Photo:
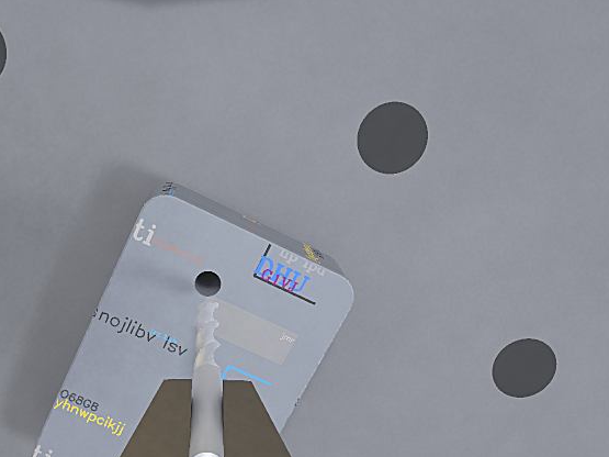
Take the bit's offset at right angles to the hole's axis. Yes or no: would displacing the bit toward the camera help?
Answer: Yes
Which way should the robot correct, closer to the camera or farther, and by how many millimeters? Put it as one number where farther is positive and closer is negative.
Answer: -2.5 mm
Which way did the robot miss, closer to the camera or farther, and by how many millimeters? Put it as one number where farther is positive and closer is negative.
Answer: +2.5 mm
